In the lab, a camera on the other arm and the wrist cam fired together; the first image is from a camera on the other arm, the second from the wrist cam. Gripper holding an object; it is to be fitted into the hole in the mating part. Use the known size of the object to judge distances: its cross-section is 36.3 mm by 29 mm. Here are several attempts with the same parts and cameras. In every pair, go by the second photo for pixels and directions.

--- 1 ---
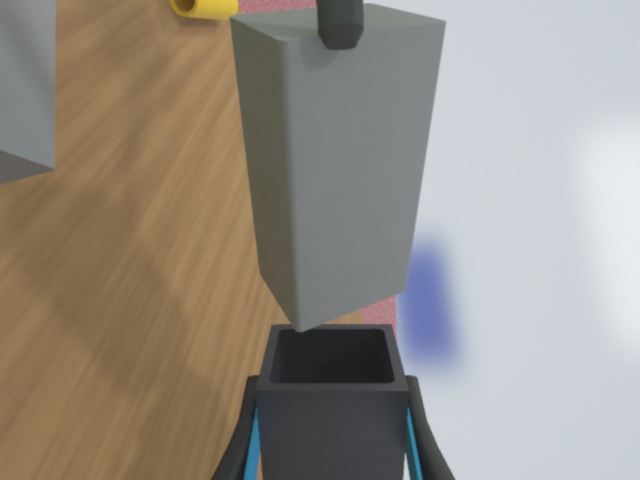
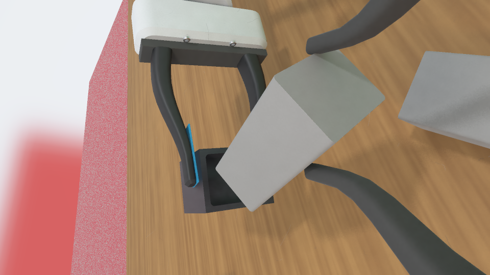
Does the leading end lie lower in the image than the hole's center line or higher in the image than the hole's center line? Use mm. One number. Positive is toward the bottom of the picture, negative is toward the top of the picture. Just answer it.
0
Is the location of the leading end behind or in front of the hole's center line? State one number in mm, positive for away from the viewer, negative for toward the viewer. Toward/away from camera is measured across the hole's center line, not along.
0
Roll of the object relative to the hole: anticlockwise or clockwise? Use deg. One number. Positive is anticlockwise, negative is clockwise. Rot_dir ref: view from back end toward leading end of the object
+29
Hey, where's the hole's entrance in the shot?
[238, 176]
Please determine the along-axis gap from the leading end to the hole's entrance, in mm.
26

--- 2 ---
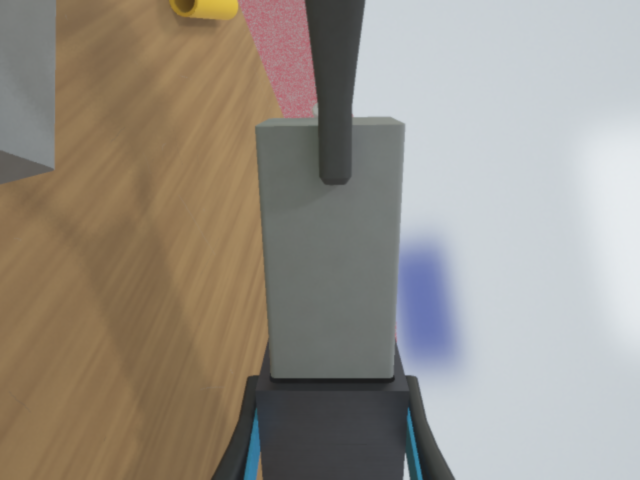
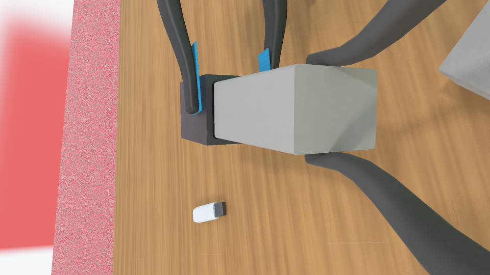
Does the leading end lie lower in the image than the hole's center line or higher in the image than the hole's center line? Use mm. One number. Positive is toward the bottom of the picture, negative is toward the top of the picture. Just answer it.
0
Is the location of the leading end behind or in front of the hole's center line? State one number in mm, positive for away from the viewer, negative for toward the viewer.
0
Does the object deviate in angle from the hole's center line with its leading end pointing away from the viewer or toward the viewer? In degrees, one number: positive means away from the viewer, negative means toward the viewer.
0
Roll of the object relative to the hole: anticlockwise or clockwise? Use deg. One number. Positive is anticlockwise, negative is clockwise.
0
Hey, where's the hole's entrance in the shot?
[244, 110]
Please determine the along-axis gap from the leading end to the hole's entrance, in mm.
1

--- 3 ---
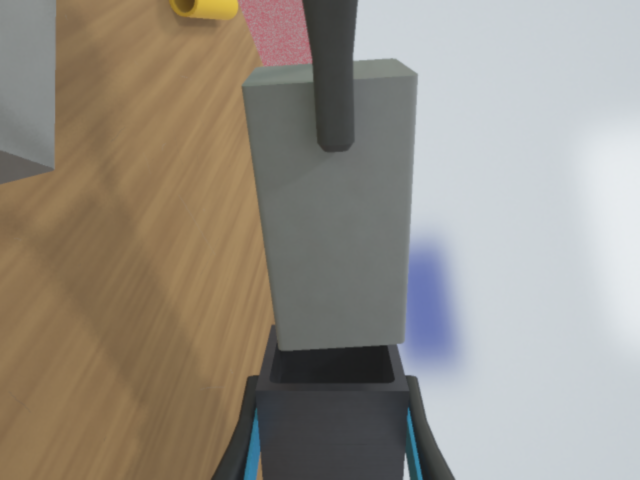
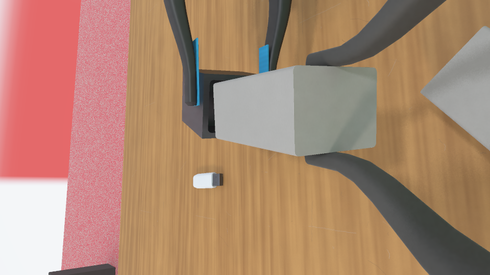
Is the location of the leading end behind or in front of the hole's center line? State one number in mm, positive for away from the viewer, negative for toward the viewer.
-2
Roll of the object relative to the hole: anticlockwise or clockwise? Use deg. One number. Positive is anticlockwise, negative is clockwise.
+2
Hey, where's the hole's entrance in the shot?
[239, 107]
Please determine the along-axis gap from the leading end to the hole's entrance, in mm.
15
